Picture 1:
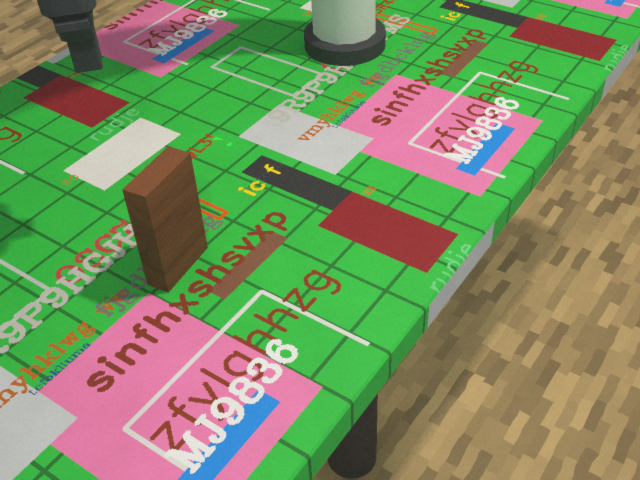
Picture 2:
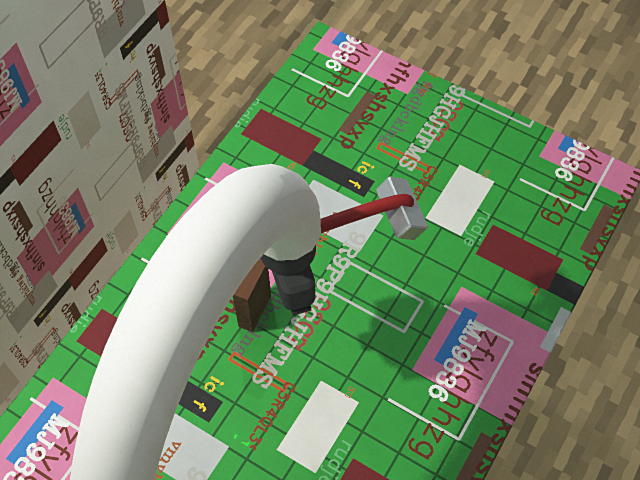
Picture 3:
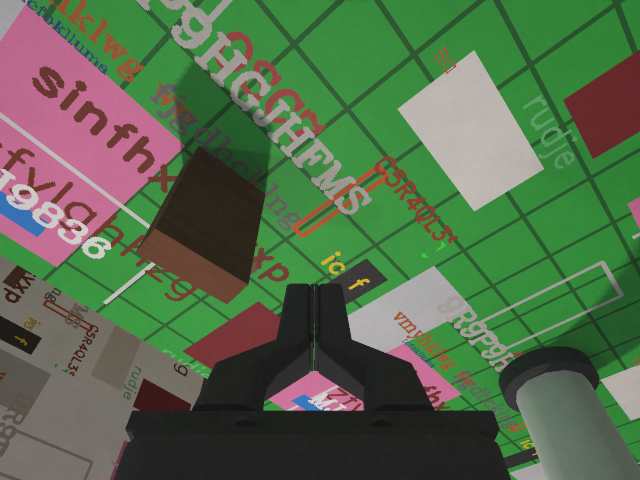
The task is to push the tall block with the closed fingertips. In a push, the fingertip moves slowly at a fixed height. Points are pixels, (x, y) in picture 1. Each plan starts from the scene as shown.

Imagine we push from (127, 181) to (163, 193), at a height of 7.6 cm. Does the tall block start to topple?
Yes.

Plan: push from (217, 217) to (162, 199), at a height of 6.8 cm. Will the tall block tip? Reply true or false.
true
